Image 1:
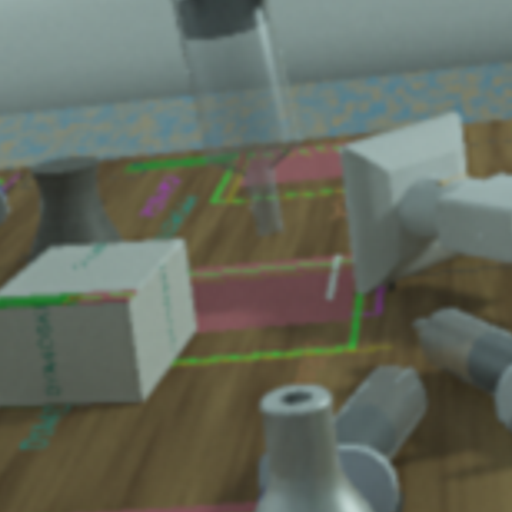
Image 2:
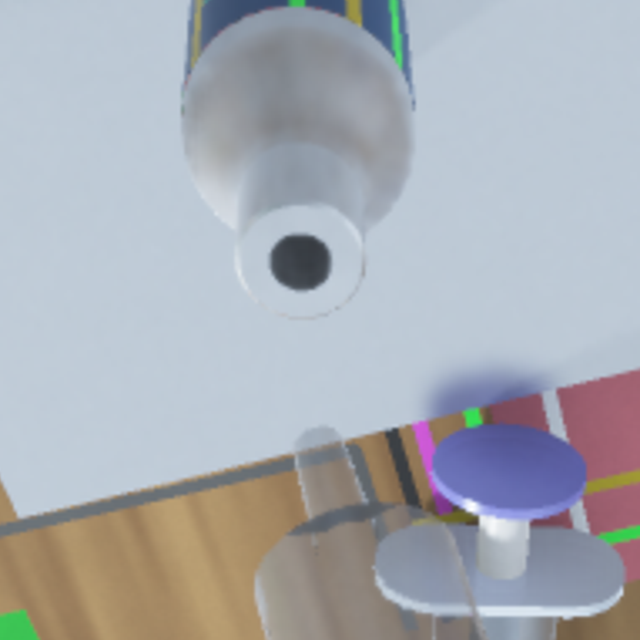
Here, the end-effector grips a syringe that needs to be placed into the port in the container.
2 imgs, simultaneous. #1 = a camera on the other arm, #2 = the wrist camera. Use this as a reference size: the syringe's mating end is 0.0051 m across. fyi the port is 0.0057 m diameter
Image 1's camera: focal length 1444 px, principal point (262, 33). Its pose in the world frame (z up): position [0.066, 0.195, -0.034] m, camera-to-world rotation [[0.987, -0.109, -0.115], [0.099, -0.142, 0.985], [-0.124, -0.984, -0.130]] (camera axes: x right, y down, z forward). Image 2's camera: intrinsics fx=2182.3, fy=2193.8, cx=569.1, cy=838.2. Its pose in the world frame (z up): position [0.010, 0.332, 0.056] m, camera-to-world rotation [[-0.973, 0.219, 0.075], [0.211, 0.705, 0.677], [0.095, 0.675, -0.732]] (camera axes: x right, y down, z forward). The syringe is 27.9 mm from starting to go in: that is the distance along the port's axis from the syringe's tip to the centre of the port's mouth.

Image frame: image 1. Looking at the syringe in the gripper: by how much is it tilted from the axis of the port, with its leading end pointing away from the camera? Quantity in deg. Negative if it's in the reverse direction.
-18.5
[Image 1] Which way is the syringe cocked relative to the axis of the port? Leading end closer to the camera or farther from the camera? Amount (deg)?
Closer, 18.5 deg
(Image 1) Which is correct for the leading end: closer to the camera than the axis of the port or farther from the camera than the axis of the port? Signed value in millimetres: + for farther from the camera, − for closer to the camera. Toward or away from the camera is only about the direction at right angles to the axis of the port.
2
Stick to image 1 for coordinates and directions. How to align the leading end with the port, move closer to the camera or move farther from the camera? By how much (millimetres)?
Closer, 2 mm
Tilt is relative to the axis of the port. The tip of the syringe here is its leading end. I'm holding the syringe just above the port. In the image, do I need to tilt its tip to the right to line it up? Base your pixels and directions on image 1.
No
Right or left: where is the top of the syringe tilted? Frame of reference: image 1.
left
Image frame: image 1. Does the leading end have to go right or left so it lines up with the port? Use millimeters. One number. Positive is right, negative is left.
1
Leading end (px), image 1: (271, 234)
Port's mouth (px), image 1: (295, 398)
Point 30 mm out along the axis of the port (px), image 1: (273, 223)
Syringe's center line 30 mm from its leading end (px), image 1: (233, 59)
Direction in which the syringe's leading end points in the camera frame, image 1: [0.22, 0.96, -0.19]
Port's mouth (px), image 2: (300, 262)
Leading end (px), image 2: (317, 444)
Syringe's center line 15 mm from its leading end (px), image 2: (360, 586)
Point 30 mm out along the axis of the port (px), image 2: (302, 444)
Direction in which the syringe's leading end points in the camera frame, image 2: [-0.28, -0.82, 0.50]
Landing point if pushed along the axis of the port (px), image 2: (314, 276)
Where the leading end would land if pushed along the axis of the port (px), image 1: (291, 394)
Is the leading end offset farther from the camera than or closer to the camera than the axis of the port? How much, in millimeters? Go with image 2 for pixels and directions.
Farther, 1 mm
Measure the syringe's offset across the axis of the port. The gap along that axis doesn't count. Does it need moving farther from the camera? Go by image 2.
No.
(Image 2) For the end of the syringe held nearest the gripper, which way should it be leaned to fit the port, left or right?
left
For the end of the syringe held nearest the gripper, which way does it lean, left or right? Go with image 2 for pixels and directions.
right
